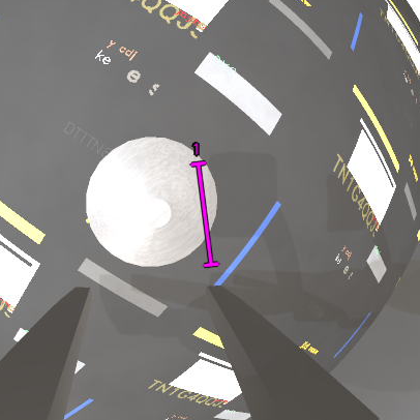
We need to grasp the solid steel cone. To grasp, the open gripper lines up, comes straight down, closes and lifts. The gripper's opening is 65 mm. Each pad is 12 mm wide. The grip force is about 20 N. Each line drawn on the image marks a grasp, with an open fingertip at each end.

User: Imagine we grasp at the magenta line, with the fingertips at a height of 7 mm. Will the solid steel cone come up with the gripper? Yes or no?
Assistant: No
